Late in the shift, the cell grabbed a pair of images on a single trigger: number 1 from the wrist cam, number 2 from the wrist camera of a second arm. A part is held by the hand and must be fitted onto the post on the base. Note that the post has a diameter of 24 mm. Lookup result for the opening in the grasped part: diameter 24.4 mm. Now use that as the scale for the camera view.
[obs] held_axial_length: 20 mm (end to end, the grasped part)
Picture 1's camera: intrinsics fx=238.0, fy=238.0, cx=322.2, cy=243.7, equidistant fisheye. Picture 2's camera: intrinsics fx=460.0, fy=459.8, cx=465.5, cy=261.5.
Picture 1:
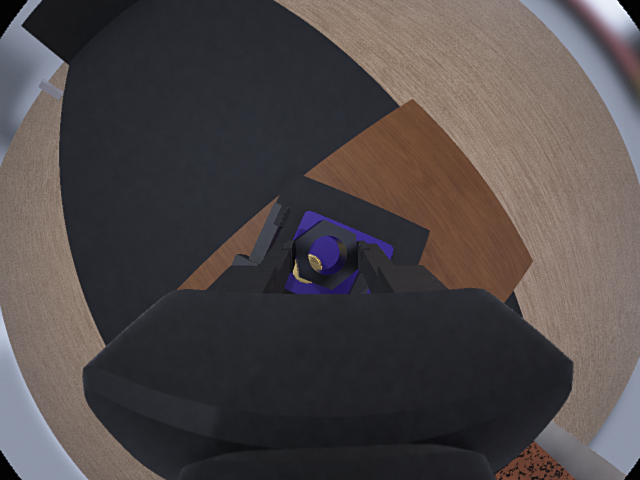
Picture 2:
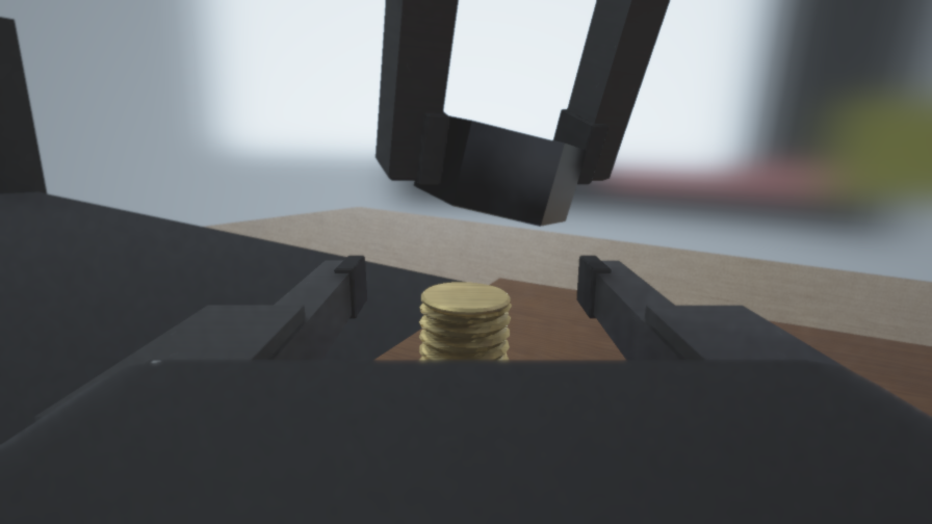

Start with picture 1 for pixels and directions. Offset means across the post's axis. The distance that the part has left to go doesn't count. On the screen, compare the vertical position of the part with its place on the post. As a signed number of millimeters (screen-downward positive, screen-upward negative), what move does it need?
+13 mm
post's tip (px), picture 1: [306, 268]
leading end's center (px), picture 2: [490, 204]
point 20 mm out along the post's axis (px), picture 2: [468, 217]
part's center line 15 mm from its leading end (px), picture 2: [504, 151]
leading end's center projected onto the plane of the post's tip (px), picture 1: [322, 253]
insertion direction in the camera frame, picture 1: [0.00, 0.06, 1.00]
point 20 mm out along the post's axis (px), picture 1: [304, 270]
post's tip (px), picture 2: [465, 294]
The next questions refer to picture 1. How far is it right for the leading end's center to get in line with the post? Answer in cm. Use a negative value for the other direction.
-1.3
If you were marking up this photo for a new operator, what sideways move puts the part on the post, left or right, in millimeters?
Left, 13 mm
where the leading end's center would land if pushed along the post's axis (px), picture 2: [487, 277]
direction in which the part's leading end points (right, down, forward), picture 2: [-0.23, 0.94, 0.26]
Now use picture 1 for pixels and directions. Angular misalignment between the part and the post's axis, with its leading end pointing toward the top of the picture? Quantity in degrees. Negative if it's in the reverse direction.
6
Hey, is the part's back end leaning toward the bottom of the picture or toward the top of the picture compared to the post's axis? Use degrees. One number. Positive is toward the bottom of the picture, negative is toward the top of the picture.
6
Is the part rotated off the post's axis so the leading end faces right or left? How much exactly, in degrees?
10° left
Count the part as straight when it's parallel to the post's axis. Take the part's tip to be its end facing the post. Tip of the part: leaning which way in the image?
Left
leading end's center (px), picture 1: [322, 252]
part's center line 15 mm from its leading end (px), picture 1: [326, 254]
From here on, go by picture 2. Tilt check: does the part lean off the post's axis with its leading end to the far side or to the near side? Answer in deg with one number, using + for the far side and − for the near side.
1
